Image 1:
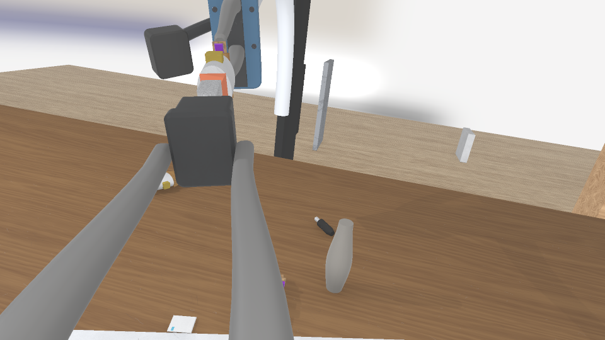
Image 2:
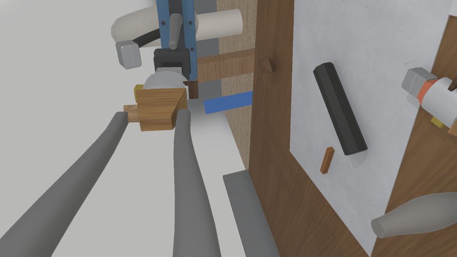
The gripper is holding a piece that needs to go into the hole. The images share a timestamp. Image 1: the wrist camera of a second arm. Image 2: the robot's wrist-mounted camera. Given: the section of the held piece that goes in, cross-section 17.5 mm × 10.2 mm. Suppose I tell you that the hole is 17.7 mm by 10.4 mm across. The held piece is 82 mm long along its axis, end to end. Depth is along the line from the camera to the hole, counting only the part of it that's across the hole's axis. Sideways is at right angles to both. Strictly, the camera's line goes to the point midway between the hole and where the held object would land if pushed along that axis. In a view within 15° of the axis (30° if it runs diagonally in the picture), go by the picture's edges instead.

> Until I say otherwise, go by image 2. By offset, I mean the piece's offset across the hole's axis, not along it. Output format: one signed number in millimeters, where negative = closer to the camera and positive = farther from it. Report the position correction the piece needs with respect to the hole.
4
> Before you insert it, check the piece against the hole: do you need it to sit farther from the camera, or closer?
Farther
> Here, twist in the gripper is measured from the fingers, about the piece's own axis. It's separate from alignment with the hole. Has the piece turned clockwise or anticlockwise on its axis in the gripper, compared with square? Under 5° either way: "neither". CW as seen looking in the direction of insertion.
neither
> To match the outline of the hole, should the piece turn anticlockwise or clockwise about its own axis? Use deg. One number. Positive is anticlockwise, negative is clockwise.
0.0
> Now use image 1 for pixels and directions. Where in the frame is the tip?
x=208, y=108
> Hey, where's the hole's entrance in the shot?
x=210, y=128
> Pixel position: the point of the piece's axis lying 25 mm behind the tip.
x=214, y=91
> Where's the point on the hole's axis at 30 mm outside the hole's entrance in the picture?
x=218, y=104
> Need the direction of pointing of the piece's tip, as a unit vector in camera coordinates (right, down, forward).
[0.10, 0.53, -0.84]
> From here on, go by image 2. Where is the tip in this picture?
x=170, y=72
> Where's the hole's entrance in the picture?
x=172, y=68
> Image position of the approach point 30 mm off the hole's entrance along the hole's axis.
x=170, y=80
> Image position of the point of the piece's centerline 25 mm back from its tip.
x=167, y=84
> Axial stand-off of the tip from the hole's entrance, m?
0.026 m
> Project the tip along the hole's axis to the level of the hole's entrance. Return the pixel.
x=172, y=63
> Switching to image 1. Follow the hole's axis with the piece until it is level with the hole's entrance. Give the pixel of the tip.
x=200, y=129
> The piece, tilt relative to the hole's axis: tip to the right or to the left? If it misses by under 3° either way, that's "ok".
ok
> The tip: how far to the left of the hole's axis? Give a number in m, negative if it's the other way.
0.004
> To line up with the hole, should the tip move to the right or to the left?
right
